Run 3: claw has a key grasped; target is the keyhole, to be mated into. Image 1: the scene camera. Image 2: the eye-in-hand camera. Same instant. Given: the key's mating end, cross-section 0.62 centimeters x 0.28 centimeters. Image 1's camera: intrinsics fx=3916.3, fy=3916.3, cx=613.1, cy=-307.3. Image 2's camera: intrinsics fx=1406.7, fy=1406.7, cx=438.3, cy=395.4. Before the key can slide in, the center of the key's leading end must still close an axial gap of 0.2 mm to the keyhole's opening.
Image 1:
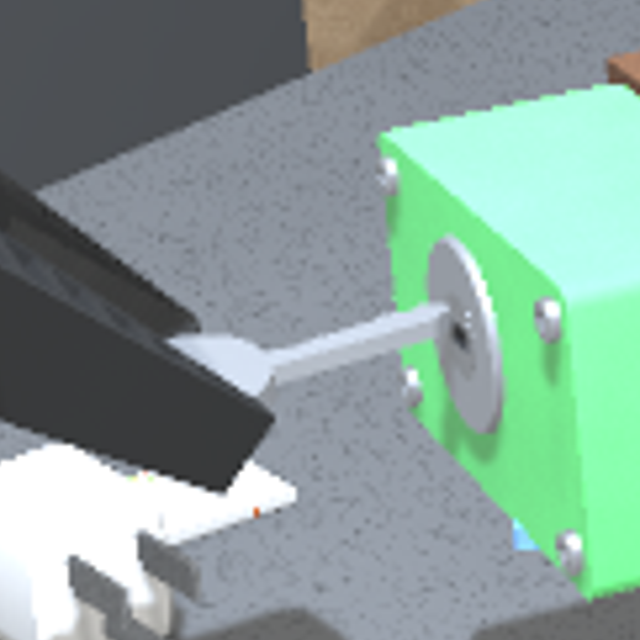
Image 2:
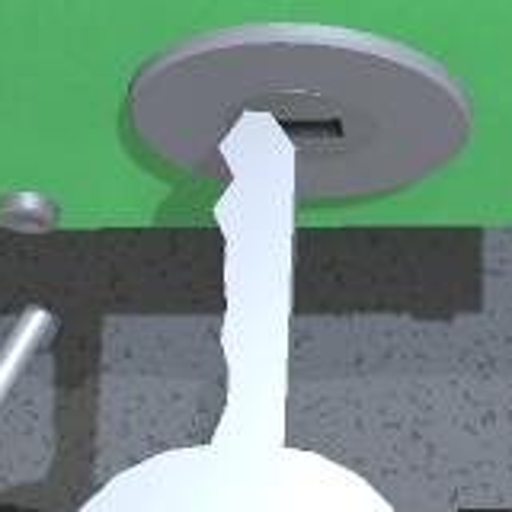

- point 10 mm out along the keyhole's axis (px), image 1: (391, 352)
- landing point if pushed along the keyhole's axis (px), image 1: (450, 314)
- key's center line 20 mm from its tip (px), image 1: (312, 354)
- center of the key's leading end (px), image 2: (259, 118)
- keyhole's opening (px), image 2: (301, 128)
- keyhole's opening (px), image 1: (459, 336)
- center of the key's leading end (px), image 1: (449, 314)
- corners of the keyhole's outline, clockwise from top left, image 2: (257, 119), (340, 118), (344, 137), (263, 137)
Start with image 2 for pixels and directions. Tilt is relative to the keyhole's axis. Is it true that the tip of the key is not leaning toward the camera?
No
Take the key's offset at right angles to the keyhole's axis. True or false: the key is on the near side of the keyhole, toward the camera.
True
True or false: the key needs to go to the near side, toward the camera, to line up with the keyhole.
False
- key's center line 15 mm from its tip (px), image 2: (251, 301)
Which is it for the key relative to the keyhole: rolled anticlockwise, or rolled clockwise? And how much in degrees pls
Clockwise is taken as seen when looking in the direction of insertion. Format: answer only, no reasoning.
clockwise, 1.9 degrees
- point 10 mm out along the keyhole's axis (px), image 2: (296, 244)
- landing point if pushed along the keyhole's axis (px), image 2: (259, 115)
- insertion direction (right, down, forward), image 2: [0.01, -0.96, 0.28]
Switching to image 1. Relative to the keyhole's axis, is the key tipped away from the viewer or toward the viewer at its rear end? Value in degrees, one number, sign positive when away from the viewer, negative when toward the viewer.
1.7
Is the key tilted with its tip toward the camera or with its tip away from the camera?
It's tilted 1.7° with its tip toward the camera.
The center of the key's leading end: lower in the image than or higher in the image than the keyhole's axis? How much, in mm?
higher, 3.2 mm
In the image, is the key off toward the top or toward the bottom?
Top
